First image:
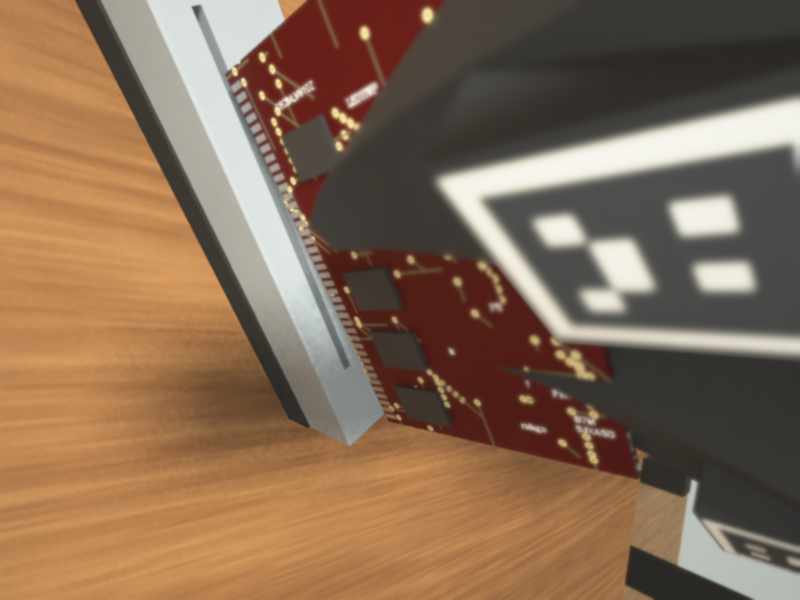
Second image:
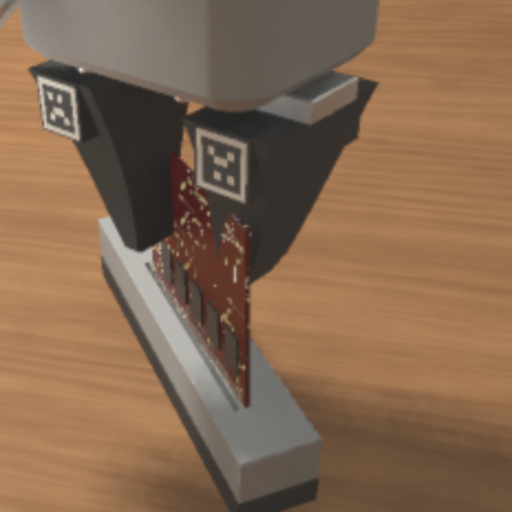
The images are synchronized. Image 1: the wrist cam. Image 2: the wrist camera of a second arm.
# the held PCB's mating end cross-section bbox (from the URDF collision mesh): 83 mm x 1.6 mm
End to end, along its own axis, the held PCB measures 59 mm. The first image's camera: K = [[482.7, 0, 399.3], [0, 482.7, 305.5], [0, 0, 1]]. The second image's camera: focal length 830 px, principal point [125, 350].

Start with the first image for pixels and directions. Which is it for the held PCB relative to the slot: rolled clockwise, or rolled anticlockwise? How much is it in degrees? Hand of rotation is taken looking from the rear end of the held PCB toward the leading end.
1° clockwise
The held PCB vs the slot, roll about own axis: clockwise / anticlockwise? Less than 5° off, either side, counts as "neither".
neither
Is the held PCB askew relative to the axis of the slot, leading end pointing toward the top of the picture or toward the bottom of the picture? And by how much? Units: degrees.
8° down
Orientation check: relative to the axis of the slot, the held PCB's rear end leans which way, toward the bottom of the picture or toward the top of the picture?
Up
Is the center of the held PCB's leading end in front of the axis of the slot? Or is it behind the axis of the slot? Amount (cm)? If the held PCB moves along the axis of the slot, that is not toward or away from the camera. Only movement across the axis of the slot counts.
0.40 cm behind
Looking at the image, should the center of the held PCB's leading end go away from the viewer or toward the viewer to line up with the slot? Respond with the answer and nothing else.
Toward
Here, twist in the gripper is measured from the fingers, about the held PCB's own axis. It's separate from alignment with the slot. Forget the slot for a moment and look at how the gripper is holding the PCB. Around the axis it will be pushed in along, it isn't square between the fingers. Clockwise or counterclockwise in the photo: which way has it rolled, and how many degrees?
clockwise, 28 degrees
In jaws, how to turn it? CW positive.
-28°
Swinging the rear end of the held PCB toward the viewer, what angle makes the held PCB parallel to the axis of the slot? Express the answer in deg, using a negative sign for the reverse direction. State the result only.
-2
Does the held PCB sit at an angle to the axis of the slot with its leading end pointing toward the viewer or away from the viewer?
Away
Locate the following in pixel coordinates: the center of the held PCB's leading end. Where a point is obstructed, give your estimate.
[319, 268]
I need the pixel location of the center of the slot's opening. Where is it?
[284, 216]
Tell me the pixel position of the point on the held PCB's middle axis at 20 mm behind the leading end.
[378, 259]
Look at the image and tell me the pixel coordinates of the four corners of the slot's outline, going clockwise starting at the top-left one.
[194, 15], [204, 13], [348, 360], [342, 365]
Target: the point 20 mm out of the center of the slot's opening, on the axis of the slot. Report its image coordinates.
[340, 214]
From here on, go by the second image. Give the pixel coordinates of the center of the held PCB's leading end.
[196, 334]
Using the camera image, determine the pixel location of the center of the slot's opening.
[187, 329]
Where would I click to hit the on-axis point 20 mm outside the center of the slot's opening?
[186, 284]
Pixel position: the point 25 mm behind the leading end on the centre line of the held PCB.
[193, 270]
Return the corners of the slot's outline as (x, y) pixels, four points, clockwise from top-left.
[145, 265], [150, 263], [238, 406], [232, 408]
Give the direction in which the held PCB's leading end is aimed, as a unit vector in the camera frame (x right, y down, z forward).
[0.08, 0.81, 0.58]
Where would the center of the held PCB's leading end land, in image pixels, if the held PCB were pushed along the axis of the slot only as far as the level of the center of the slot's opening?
[196, 351]
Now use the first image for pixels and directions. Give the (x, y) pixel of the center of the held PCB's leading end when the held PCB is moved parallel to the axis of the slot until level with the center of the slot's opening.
[299, 266]
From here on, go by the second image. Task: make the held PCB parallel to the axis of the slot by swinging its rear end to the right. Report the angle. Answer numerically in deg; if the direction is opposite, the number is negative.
1
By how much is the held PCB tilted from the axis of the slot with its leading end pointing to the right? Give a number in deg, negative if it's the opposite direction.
1
